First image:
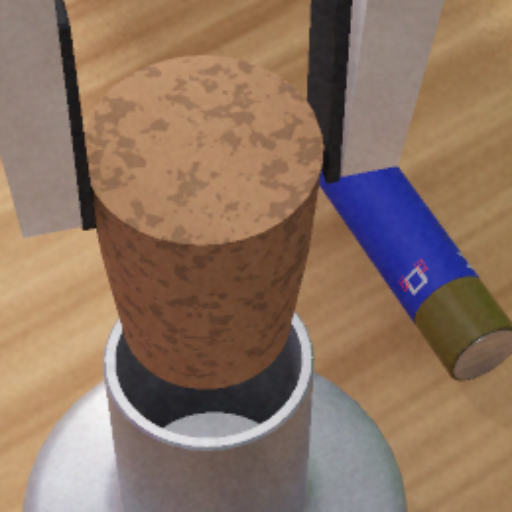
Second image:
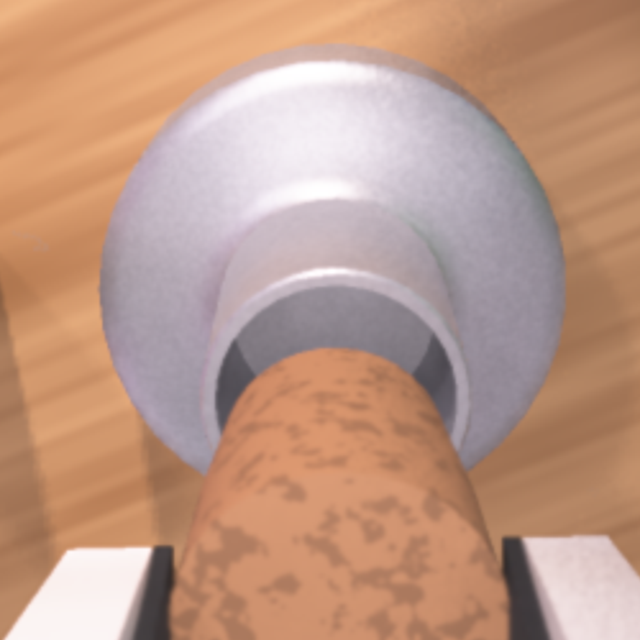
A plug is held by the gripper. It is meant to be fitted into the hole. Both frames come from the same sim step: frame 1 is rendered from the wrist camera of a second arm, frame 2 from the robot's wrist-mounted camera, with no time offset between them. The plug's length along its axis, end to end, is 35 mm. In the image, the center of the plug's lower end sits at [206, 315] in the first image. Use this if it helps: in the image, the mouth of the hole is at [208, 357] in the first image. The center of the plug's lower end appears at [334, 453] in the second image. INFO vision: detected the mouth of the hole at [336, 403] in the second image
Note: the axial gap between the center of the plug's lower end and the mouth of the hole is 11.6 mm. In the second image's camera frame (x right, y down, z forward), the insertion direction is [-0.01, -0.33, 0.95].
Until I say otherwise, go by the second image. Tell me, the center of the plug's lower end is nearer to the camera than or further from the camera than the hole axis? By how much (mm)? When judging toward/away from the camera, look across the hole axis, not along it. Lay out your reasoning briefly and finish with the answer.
The second image: leading end at [334, 453], hole at [336, 403]
The first image: leading end at [206, 315], hole at [208, 357]
Let g be the gap along the axis, d the offset away from the second image's camera, and s the offset to the right in the second image
s ≈ -0.3 mm
In the second image it looks 4.9 mm out along the axis: 0.32 g + 0.95 d = 4.9
In the first image it looks 5.4 mm out along the axis: 0.55 g - 0.82 d + 0.16 s = 5.4
Solving: g = 11.7 mm, d = 1.2 mm
Final answer: further, 1.2 mm
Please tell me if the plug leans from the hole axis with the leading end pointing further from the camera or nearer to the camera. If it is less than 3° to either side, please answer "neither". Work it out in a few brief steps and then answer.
If it were straight, the plug would be seen about 21° from end-on
It's seen about 23° from end-on
Its tail end leans 23 - 21 = 2° further from the camera, so its leading end points nearer to the camera
Final answer: neither
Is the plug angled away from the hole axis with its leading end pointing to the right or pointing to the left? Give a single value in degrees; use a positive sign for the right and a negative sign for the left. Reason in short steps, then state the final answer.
Leading end at [334, 453]
30 mm back along its center line: [339, 599]
If it were straight, that would be at [337, 584]
The difference has a component of 0.6 px to the right
At about 12.4 px/mm, that's 0.6 / 12.4 = 0.0 mm
Its tail end leans asin(0.0 / 30) = 0° that way
Final answer: 0
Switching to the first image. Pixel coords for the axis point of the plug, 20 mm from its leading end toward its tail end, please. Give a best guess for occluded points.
[204, 224]
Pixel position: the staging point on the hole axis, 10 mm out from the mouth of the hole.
[206, 315]
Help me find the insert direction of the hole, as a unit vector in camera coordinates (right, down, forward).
[0.02, 0.57, 0.82]
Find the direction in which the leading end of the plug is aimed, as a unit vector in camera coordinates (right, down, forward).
[0.01, 0.53, 0.85]
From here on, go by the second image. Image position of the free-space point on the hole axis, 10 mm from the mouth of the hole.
[337, 435]
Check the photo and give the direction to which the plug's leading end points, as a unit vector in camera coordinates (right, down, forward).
[-0.01, -0.37, 0.93]
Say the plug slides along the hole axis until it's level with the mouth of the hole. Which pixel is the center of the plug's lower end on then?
[333, 414]
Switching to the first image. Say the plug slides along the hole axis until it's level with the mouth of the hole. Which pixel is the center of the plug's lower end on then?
[208, 365]
